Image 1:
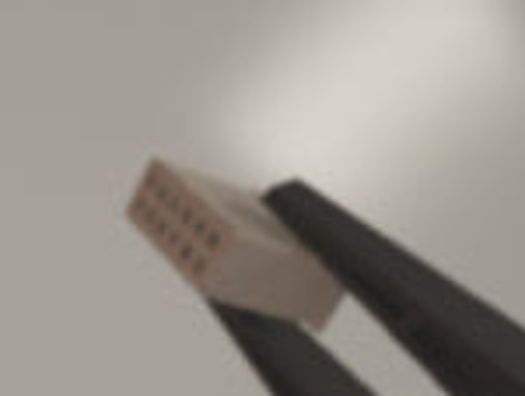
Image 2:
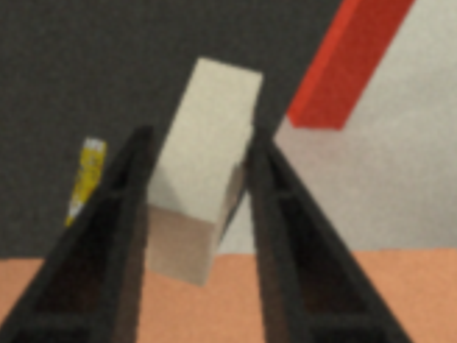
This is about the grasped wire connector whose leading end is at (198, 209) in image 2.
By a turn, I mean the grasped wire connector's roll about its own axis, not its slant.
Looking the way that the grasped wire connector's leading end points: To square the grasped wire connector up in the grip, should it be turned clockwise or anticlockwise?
anticlockwise
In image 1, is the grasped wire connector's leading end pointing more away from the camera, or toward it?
toward
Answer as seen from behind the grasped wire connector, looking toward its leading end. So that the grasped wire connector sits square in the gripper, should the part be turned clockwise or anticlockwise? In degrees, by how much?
anticlockwise, 16.8°
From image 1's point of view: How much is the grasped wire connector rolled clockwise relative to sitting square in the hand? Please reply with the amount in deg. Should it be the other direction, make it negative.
-16.8
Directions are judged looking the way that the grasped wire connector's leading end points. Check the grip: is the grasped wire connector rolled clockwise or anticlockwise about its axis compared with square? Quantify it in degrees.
clockwise, 16.8°
